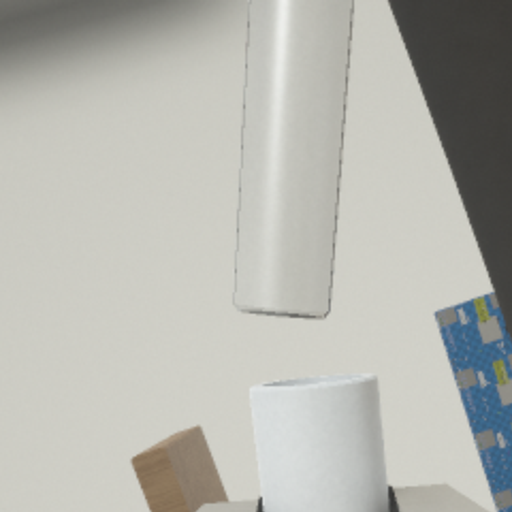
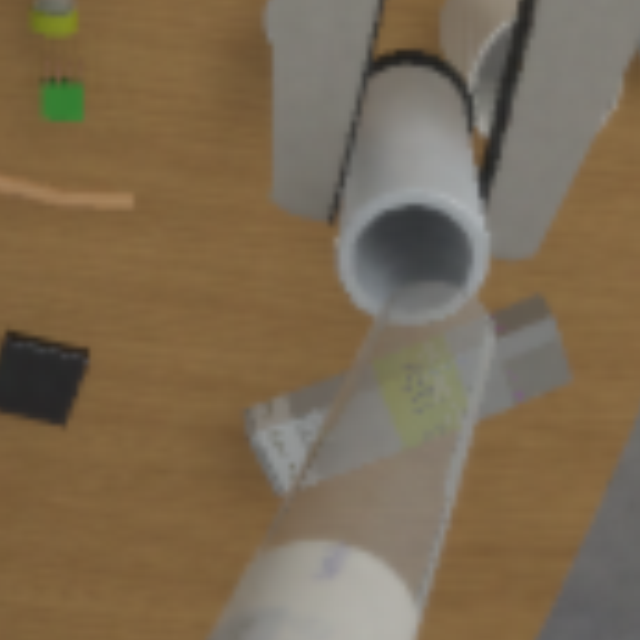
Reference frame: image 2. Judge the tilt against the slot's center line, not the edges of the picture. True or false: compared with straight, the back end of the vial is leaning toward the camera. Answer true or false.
true

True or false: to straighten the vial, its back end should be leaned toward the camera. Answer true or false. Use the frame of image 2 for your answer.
false

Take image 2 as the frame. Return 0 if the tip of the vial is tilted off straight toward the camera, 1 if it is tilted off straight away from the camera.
1

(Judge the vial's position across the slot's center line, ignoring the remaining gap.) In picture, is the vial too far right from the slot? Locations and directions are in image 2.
Yes

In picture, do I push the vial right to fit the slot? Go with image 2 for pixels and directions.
No

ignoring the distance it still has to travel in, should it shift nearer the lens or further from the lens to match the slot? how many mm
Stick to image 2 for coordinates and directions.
nearer the lens, 5.1 mm

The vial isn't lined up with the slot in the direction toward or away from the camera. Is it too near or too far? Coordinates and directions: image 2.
Too far

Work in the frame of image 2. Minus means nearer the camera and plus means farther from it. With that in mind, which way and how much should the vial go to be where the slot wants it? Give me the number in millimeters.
-5.1 mm

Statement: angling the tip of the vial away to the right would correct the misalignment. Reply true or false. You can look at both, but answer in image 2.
false

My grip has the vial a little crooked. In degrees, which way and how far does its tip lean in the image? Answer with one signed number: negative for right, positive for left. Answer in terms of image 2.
-9.1°

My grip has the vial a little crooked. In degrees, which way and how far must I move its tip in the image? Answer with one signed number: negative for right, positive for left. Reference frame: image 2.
9.1°
